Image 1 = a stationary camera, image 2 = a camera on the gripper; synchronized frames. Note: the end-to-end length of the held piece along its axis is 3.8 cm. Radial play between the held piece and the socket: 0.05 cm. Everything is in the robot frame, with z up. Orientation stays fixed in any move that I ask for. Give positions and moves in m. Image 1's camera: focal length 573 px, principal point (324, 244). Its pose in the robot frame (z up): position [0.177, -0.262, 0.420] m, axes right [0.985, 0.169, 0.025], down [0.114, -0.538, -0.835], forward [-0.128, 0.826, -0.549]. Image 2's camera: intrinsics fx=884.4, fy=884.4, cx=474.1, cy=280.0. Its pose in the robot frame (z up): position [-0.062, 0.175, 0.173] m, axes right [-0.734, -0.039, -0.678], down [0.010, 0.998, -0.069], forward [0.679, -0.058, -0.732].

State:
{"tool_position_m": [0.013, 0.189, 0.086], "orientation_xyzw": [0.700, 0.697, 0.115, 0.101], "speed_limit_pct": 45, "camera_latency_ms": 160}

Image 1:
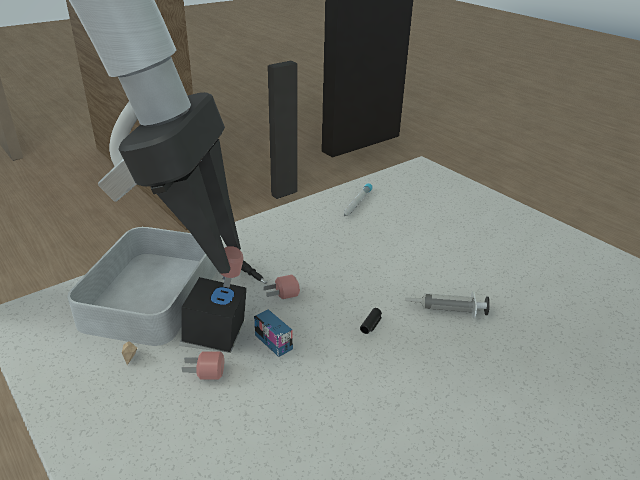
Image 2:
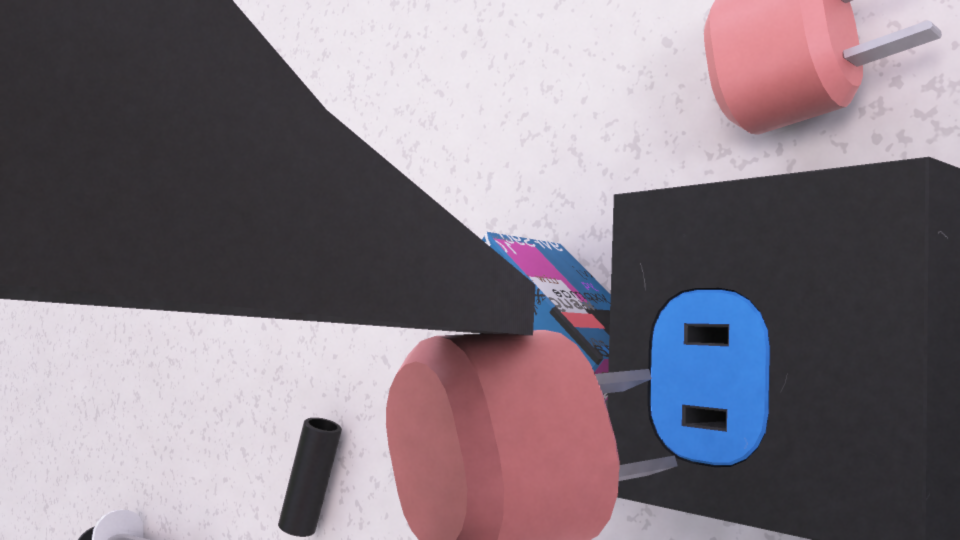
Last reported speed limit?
45%
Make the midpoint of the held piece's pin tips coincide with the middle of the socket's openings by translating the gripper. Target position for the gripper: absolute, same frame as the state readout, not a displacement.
[0.011, 0.182, 0.074]
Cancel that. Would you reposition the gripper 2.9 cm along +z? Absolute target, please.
[0.013, 0.189, 0.115]
